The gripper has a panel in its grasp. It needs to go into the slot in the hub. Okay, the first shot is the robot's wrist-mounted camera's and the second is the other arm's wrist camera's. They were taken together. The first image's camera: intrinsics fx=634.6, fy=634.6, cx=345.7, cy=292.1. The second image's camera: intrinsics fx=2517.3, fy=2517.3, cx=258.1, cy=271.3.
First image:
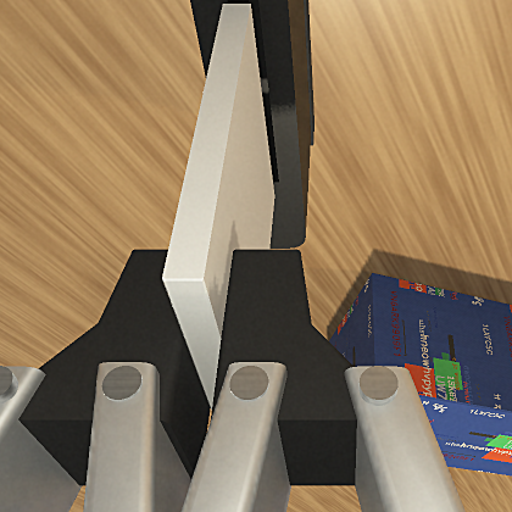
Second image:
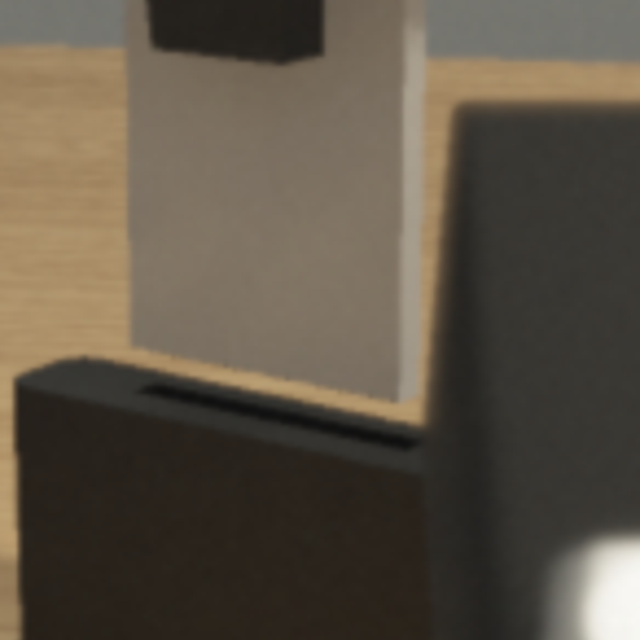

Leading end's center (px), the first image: [252, 113]
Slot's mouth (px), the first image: [256, 98]
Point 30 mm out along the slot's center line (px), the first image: [241, 202]
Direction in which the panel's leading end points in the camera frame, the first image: [0.00, -0.80, 0.60]
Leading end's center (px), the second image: [269, 371]
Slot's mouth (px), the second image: [276, 415]
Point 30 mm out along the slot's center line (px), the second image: [276, 203]
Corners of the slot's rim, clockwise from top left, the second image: [132, 391], [156, 382], [430, 441], [407, 451]
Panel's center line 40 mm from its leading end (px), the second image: [270, 83]
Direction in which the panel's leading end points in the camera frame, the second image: [0.00, 0.97, 0.25]
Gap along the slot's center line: 6.2 mm
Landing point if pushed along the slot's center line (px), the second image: [269, 414]
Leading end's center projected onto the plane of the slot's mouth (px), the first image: [255, 94]

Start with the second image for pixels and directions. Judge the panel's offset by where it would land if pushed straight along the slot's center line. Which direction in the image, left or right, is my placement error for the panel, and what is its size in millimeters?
Left, 0.9 mm

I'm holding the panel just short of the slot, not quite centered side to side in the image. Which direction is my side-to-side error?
Leftward.

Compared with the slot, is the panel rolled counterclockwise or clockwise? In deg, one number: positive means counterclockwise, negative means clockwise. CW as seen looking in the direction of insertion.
0

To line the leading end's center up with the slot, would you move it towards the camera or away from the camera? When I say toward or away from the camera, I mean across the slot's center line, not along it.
Towards

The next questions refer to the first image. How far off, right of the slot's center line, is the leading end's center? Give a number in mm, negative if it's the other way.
-0.3
